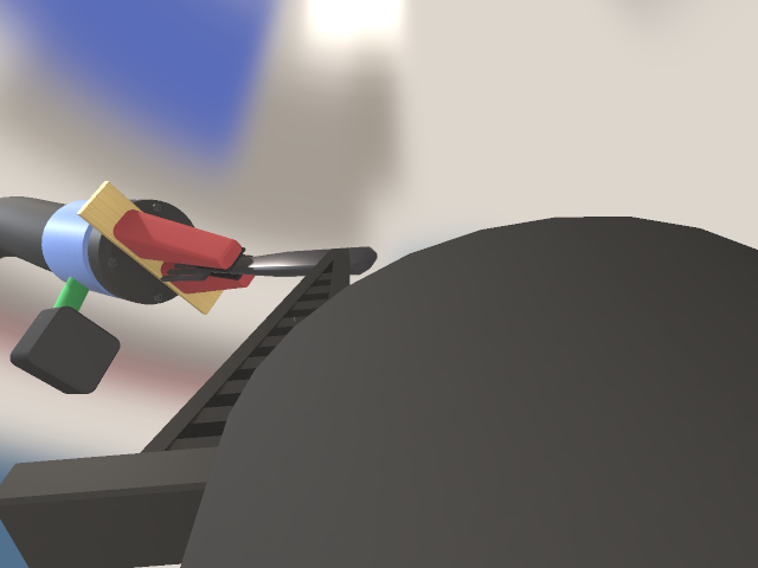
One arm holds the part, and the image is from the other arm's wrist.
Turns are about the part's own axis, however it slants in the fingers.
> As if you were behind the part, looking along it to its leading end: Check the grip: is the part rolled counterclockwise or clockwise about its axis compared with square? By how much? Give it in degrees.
counterclockwise, 12 degrees

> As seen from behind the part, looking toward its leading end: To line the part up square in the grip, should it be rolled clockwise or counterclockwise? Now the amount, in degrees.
clockwise, 12 degrees
